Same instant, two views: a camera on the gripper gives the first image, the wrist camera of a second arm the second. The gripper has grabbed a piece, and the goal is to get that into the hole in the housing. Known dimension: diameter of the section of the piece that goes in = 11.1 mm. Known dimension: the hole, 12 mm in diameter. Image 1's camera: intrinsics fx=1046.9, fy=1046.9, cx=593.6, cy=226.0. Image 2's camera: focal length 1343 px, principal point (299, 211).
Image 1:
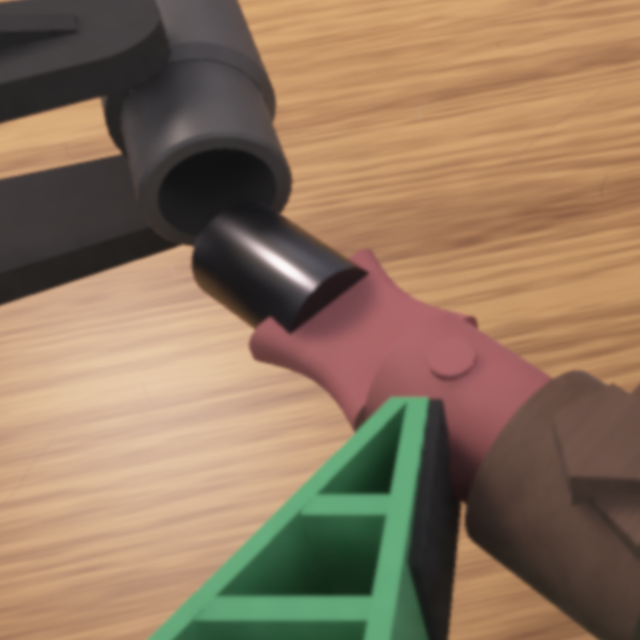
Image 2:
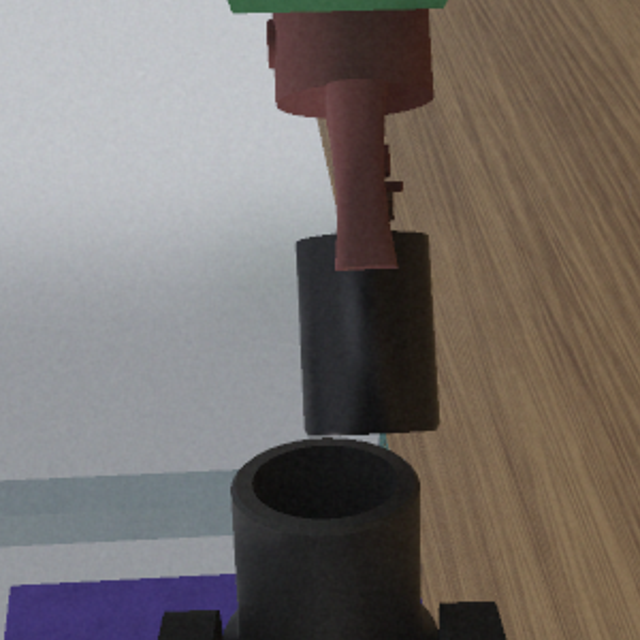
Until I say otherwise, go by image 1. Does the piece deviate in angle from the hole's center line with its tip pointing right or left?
left

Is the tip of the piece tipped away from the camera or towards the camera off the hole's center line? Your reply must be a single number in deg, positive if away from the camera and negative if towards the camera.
2

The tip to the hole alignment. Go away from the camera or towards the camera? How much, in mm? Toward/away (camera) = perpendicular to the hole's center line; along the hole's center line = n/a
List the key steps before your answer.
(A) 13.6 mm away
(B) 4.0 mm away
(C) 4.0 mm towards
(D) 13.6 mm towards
Image 1: tip at (235, 247), hole at (218, 194)
Image 2: tip at (372, 432), hole at (324, 480)
Let g be the gap along the axis, d the offset away from image 1's camera, and s the offset to the right in image 1
s ≈ 0.0 mm
In image 1 it looks 5.8 mm out along the axis: 0.64 g + 0.77 d = 5.8
In image 2 it looks 3.7 mm out along the axis: 0.87 g - 0.01 d + 0.49 s = 3.7
Solving: g = 4.3 mm, d = 4.0 mm
Answer: C

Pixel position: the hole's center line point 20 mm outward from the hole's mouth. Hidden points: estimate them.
(259, 327)

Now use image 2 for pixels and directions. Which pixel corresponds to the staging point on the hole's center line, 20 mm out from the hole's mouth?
(316, 252)

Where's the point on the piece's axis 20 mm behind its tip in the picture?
(359, 190)

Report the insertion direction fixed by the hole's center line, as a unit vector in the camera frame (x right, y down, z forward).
[0.04, 0.95, 0.31]

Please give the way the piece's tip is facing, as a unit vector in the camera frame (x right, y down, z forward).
[0.05, 0.99, -0.14]

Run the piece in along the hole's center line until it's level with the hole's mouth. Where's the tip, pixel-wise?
(373, 479)

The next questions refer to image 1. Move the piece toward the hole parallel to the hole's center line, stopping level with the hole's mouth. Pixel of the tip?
(227, 221)
